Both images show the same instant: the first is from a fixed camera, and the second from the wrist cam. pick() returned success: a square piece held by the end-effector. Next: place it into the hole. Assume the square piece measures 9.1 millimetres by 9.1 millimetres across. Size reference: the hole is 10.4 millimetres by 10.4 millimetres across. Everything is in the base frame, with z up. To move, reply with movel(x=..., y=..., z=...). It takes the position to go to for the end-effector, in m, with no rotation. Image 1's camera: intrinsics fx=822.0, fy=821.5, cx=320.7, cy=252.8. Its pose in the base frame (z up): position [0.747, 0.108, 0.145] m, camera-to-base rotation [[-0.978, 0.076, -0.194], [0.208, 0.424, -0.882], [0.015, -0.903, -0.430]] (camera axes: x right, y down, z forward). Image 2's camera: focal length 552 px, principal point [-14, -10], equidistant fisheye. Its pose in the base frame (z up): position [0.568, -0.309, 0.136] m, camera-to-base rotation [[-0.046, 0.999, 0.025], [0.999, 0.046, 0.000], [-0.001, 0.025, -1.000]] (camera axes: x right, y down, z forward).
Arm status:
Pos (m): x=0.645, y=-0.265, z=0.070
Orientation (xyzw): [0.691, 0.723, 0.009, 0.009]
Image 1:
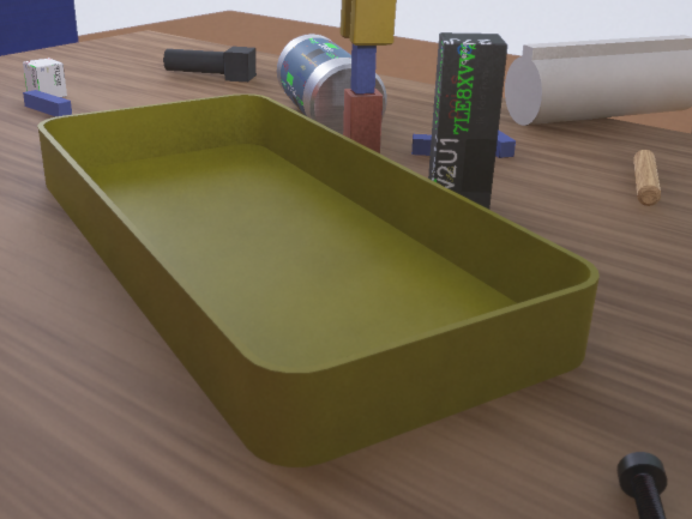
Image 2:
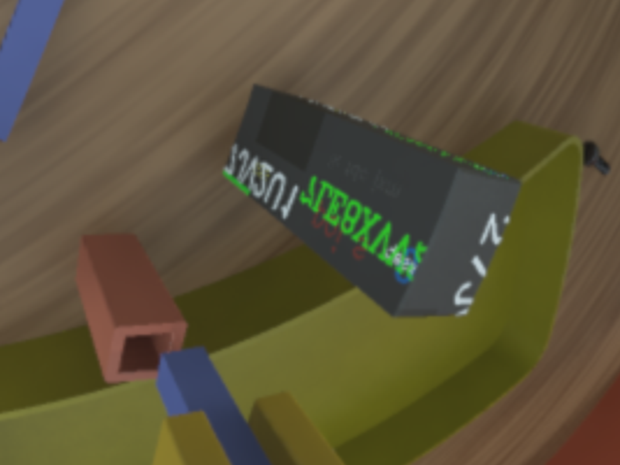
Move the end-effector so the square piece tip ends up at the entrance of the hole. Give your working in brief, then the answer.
Now at x=0.645, y=-0.265, z=0.070
Move by x=-0.002, y=-0.007, z=-0.002
x: 0.645 - 0.002 = 0.643
y: -0.265 - 0.007 = -0.272
z: 0.070 - 0.002 = 0.068
=> movel(x=0.643, y=-0.272, z=0.068)
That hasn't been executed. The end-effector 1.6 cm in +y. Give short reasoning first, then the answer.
Now at x=0.645, y=-0.265, z=0.070
Move by x=0.000, y=0.016, z=0.000
x: 0.645 + 0.000 = 0.645
y: -0.265 + 0.016 = -0.249
z: 0.070 + 0.000 = 0.070
=> movel(x=0.645, y=-0.249, z=0.070)
